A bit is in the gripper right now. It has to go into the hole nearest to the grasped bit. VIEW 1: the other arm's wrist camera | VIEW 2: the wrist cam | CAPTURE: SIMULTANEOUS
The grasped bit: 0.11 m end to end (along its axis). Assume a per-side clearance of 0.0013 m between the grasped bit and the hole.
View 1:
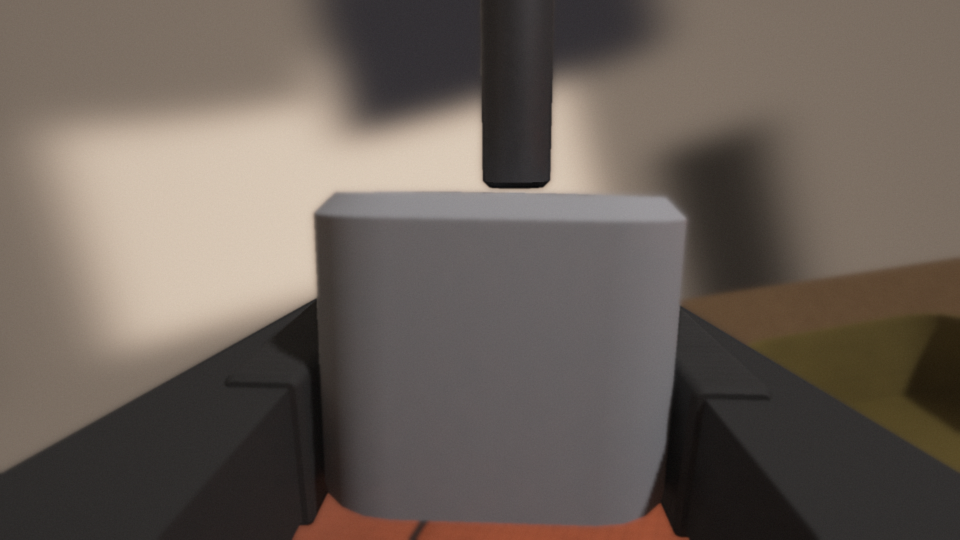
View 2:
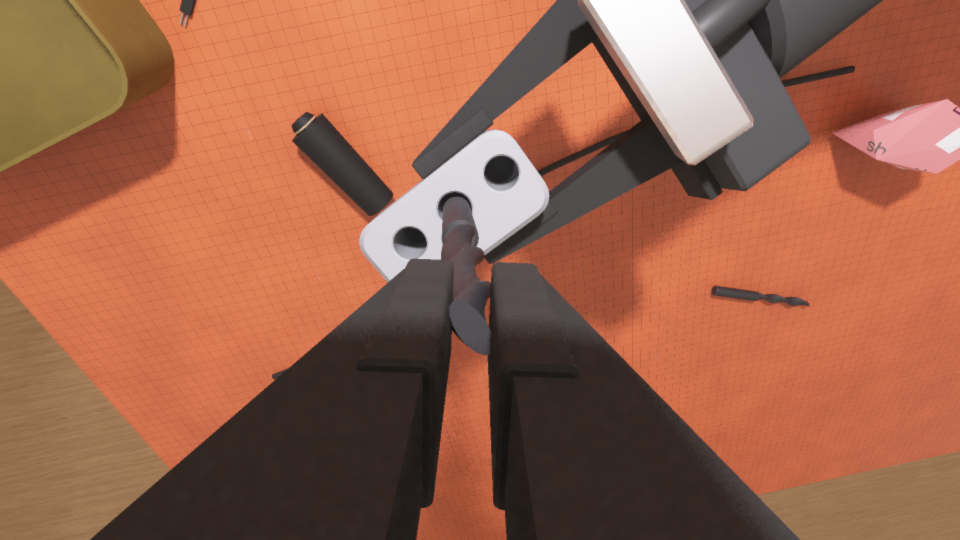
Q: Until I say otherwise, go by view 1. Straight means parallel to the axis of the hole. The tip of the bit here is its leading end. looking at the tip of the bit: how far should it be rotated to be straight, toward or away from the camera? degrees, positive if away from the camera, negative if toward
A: -4°
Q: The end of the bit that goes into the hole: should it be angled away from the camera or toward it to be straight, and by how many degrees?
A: Toward the camera, 4°
